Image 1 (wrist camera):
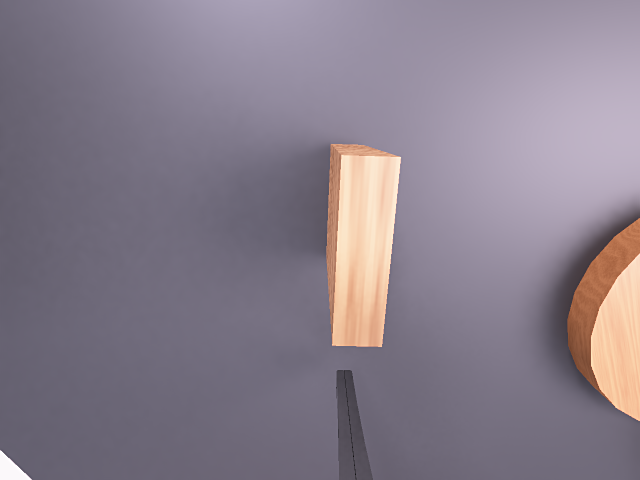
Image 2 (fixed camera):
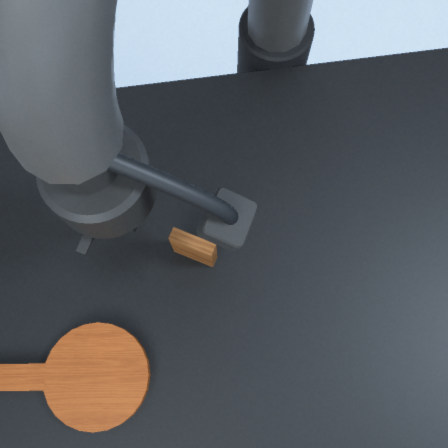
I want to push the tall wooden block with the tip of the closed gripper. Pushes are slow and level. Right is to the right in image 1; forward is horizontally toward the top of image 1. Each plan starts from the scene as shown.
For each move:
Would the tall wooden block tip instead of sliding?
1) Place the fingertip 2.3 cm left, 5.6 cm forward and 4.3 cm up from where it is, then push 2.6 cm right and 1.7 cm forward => Yes
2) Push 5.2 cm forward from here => No
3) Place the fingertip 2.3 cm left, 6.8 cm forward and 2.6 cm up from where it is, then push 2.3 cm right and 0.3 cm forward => Yes
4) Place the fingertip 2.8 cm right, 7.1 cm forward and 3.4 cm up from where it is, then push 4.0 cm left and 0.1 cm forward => Yes
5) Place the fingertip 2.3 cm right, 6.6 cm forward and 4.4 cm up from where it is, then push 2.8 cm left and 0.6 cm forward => Yes
